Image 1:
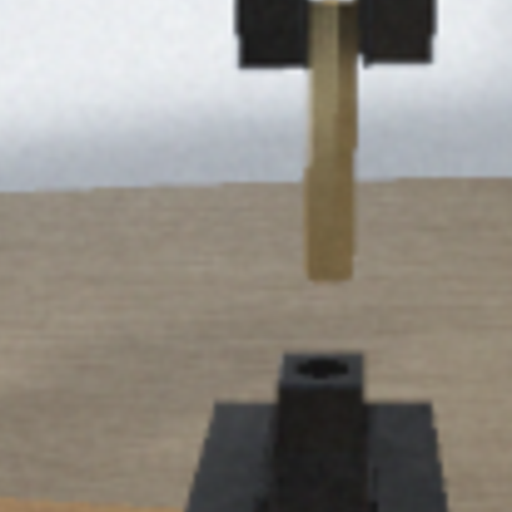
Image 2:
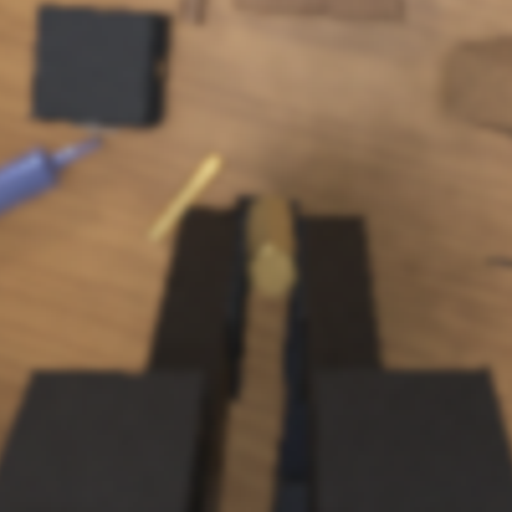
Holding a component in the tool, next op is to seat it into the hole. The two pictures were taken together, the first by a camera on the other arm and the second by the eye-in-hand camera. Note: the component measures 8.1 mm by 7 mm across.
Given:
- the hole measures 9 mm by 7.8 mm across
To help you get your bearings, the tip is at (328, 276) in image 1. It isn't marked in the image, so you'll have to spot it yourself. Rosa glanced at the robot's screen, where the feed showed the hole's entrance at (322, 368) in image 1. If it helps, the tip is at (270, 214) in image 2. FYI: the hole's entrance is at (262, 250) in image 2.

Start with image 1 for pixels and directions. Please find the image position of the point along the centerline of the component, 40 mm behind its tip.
(332, 16)

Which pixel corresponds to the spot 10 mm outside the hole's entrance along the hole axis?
(321, 304)

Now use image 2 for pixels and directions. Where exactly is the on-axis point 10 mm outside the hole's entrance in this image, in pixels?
(261, 259)

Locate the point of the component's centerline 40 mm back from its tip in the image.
(272, 268)

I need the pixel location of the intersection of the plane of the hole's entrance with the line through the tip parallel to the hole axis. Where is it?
(271, 205)

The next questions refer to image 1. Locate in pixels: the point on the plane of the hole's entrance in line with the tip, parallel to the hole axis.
(328, 347)

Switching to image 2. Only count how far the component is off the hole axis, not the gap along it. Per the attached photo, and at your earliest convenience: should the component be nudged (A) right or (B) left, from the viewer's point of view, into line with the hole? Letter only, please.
B

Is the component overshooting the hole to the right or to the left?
right

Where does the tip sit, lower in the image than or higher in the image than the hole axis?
Higher

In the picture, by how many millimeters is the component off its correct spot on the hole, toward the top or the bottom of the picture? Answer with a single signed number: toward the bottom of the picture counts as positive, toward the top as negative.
-9 mm

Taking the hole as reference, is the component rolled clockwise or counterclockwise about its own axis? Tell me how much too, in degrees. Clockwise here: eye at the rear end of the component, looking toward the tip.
Unclear from this view: somewhere between 6° counterclockwise and 35° counterclockwise. I'd look again from closer, or from another side.

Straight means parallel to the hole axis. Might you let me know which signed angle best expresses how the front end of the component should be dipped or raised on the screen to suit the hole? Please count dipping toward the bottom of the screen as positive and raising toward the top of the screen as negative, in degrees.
+3°

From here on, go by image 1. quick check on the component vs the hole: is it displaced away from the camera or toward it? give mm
away from the camera, 9 mm

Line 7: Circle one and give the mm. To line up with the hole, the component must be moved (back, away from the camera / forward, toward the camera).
Forward, toward the camera, 9 mm
